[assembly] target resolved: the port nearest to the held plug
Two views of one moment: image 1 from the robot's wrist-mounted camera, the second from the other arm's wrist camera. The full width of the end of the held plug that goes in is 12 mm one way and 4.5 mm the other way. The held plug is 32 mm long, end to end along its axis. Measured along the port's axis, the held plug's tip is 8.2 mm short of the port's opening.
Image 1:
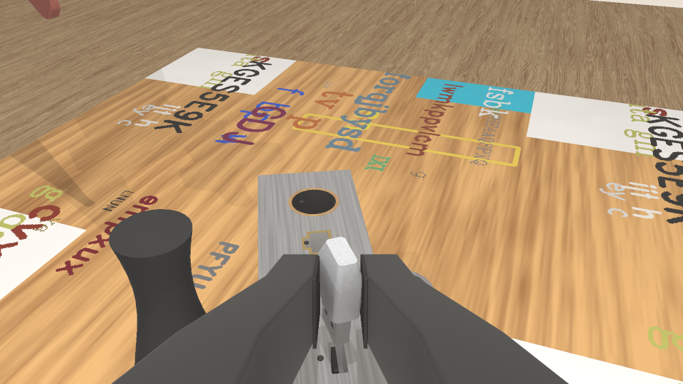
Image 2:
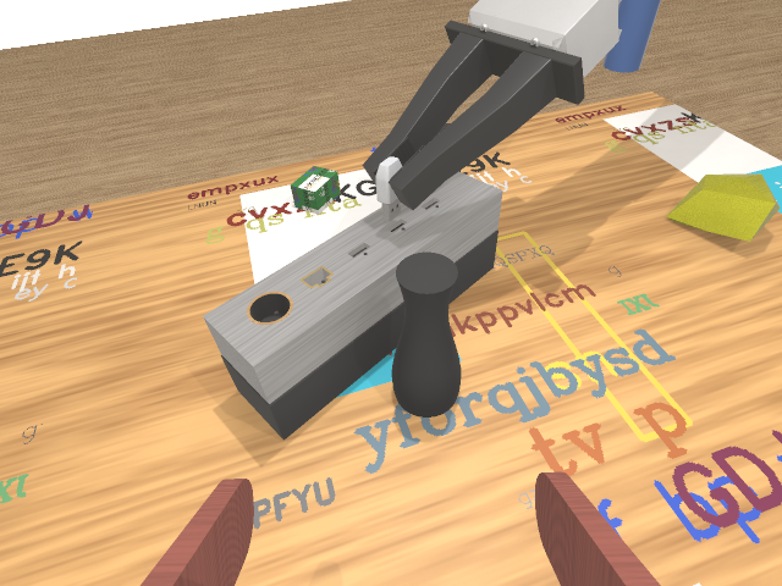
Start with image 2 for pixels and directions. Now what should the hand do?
Swing the held plug's rear end 5° closer to the camera, pivoting on its leading end. Twist it 14° clockwise, as seen from its rear end. Shift the held plug 2.3 mm right and 2.6 mm farther from the camera. Then push it straight in.
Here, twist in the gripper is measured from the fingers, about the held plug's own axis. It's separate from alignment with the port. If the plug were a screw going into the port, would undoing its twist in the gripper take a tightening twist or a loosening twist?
It would take a tightening twist of 21 degrees.
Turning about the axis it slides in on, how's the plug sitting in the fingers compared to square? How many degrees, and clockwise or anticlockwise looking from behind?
21 degrees anticlockwise
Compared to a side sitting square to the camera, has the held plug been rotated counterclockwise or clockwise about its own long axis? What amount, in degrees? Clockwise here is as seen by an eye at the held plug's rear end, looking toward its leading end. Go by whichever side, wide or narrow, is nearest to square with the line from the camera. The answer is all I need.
33° clockwise
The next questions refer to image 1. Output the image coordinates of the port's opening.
(337, 356)
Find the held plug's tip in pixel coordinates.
(335, 329)
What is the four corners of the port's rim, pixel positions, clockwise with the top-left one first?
(327, 342), (343, 340), (348, 372), (331, 374)
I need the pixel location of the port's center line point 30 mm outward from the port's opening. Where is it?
(337, 282)
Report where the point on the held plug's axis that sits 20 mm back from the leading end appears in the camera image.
(339, 282)
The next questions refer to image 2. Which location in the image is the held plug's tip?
(391, 216)
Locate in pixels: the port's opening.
(396, 225)
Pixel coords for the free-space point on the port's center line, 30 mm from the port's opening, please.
(394, 178)
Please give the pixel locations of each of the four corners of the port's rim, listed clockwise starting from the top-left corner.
(385, 228), (401, 218), (407, 222), (391, 232)
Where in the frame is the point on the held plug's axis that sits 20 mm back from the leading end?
(390, 182)
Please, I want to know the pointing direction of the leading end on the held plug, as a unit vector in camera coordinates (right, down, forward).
[0.04, 0.76, 0.64]
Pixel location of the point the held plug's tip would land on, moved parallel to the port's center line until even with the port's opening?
(392, 228)
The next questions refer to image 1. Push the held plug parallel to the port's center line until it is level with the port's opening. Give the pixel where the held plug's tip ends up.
(335, 348)
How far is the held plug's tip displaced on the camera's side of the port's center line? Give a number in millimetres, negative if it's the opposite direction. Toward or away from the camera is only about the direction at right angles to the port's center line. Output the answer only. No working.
-3.4
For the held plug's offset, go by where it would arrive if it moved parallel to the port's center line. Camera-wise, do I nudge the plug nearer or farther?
nearer
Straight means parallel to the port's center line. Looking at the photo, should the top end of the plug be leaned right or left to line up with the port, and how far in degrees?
Left, 3°
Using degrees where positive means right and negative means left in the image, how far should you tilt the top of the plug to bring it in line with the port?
-3°
